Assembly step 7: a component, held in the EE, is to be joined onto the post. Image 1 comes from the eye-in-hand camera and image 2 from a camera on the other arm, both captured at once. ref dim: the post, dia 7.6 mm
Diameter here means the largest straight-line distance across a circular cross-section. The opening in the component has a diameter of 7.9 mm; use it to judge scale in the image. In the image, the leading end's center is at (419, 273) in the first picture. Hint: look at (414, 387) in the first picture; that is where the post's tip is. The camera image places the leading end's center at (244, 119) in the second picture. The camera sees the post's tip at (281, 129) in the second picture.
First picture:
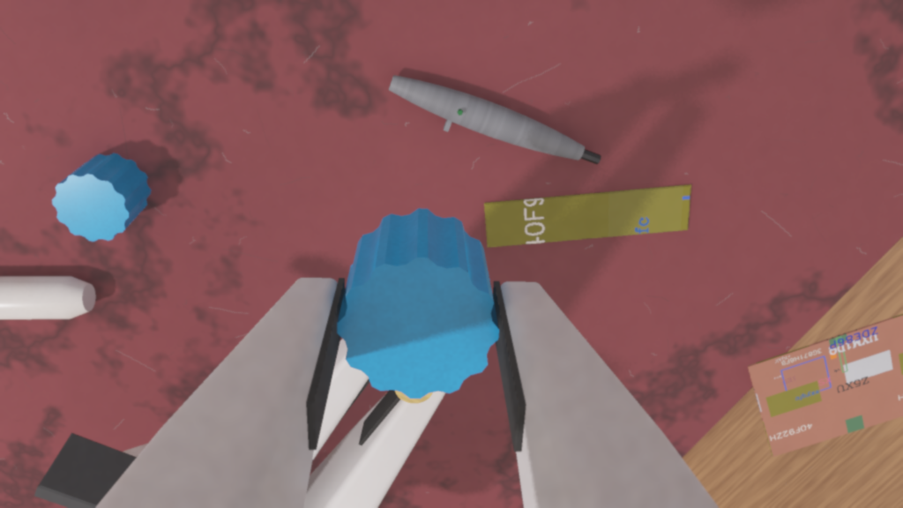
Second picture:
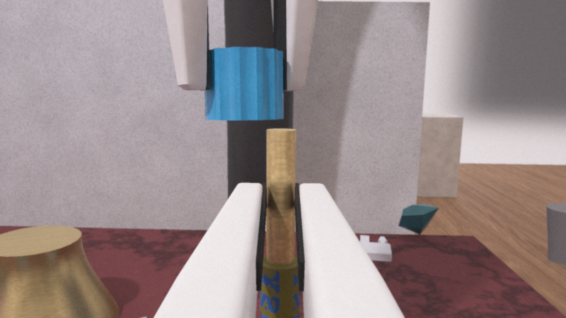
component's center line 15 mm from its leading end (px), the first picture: (418, 313)
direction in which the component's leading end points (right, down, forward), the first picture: [-0.03, -0.40, 0.91]
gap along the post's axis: 1.3 mm
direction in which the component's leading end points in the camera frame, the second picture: [0.01, 0.99, 0.12]
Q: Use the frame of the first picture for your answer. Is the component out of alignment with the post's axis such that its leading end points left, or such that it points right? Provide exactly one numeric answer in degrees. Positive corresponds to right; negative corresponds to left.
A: 0.1
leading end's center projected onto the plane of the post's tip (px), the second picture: (244, 123)
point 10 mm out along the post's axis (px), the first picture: (413, 421)
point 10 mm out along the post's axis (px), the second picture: (281, 91)
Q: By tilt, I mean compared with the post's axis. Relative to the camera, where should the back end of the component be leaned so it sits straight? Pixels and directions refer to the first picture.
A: Away from the camera
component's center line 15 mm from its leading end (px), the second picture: (243, 70)
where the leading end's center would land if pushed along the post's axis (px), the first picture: (419, 269)
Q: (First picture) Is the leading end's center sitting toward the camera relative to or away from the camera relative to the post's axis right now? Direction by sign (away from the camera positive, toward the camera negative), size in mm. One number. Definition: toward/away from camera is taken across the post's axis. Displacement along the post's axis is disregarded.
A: -25.8
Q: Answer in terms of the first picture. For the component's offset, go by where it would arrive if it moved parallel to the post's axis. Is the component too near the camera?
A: Yes
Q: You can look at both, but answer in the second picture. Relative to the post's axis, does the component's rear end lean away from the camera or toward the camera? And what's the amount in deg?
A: 1.8° away
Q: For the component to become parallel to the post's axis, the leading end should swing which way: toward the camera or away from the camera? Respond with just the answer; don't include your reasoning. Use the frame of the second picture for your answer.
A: away
